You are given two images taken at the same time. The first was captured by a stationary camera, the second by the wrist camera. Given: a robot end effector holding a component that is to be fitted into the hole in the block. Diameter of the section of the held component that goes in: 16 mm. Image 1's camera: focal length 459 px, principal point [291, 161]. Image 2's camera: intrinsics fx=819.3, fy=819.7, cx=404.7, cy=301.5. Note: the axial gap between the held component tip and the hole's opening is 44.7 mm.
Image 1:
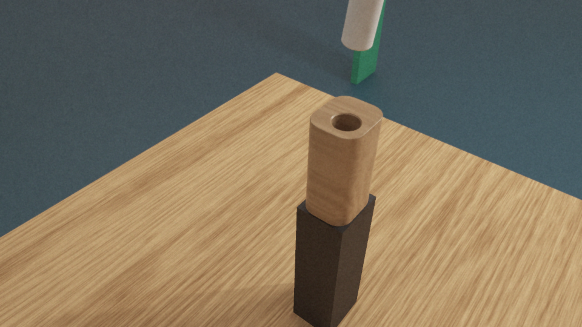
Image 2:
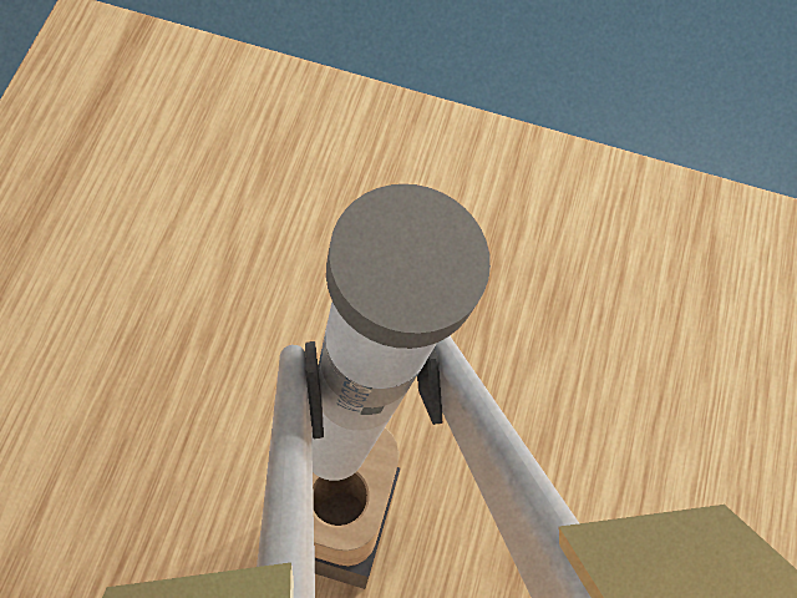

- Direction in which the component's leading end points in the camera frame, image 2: [-0.16, 0.36, 0.92]
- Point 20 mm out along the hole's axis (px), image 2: [337, 486]
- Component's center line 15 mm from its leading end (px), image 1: [362, 15]
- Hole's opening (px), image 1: [346, 121]
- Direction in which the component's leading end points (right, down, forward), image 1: [-0.11, 0.73, 0.67]

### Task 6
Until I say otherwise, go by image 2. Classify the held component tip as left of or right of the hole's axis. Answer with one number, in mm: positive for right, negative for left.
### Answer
-0.5

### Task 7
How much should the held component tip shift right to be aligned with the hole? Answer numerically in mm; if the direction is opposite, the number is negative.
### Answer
0.5

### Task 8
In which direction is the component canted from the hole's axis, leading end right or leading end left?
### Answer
Left
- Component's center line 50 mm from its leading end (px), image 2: [354, 397]
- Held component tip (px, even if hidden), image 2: [333, 448]
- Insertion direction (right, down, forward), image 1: [-0.02, 0.76, 0.65]
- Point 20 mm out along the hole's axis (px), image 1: [349, 91]
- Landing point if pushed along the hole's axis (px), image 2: [337, 477]
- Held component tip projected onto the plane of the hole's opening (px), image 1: [348, 116]
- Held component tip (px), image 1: [356, 43]

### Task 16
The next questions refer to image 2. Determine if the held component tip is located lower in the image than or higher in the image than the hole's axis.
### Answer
Higher

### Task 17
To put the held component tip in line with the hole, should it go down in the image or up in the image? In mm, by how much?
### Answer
Down, 5.4 mm
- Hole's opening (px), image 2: [338, 496]

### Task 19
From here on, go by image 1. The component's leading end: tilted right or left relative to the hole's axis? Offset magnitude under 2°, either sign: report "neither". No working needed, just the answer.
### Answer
Left

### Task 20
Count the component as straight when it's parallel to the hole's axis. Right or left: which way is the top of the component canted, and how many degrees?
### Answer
Right, 6 degrees

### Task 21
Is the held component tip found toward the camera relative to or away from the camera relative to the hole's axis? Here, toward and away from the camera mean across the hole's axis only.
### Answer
Away

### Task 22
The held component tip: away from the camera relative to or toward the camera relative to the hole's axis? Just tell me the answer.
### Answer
Away
